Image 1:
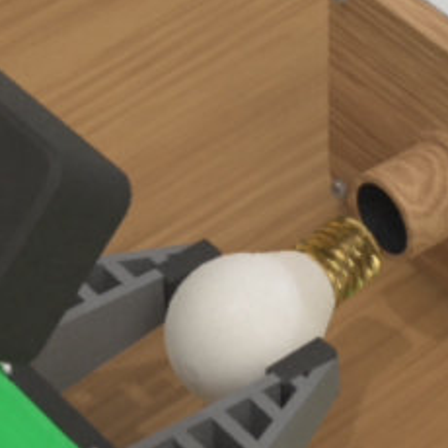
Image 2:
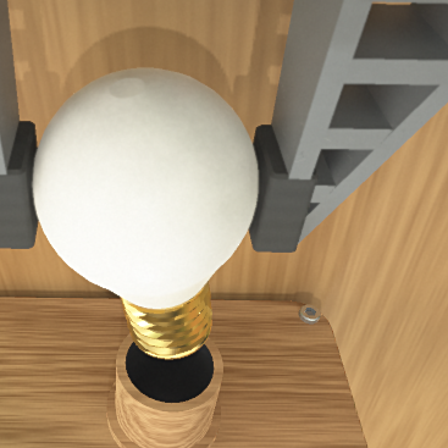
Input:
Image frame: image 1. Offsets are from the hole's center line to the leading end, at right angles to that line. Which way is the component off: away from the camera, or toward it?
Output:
away
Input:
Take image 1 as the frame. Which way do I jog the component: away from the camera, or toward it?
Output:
toward
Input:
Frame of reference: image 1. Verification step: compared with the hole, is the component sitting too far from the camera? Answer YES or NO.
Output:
YES
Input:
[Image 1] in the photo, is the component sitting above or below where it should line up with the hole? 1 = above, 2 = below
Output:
2
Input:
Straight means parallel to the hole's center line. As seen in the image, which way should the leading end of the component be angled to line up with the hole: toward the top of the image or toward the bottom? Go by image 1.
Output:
bottom
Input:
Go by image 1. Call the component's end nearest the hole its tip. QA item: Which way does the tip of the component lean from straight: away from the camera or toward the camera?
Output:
The tip leans 7.7° away from the camera.
